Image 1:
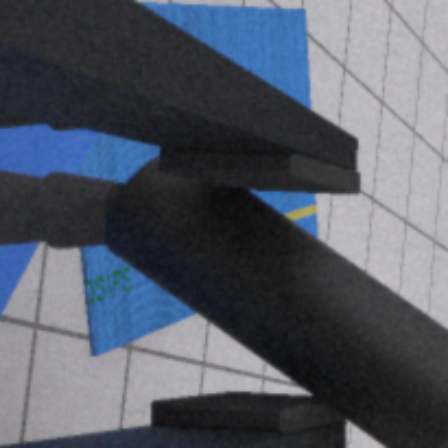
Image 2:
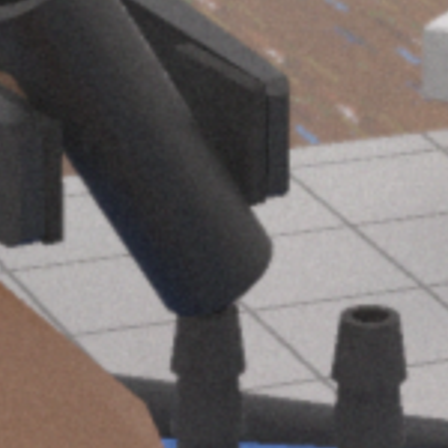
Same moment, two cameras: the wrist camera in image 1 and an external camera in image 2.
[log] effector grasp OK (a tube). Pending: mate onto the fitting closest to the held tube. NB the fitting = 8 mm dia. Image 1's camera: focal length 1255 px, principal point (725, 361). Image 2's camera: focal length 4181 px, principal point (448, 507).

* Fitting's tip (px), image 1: (121, 213)
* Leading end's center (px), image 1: (153, 201)
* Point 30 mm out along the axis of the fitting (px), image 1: (408, 226)
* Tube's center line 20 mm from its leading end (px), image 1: (309, 311)
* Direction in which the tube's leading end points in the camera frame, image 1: [-0.82, -0.56, 0.09]
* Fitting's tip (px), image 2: (208, 307)
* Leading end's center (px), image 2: (218, 274)
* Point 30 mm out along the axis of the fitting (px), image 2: (208, 29)
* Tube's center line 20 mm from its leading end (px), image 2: (125, 131)
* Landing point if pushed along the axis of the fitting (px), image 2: (218, 304)
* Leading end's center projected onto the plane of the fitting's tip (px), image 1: (121, 200)
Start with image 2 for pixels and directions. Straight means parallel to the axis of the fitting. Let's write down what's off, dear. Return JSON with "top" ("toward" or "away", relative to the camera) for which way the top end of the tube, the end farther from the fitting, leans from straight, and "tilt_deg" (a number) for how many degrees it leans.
{"top": "toward", "tilt_deg": 15}
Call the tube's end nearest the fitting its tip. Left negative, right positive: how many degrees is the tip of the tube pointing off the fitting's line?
28°
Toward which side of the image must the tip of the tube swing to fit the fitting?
Left
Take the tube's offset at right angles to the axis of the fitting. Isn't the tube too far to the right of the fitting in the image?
Yes
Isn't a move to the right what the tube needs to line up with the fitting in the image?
No
